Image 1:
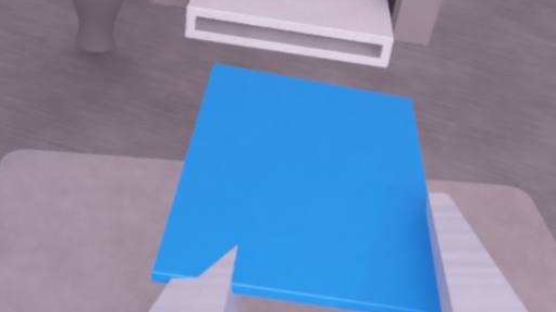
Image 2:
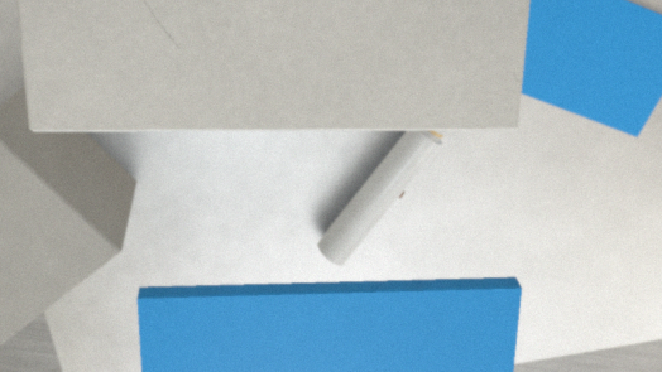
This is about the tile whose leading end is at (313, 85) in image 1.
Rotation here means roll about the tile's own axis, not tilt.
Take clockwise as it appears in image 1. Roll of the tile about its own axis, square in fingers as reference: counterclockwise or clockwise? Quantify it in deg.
clockwise, 12 deg
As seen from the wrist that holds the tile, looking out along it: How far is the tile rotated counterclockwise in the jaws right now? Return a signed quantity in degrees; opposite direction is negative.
-12
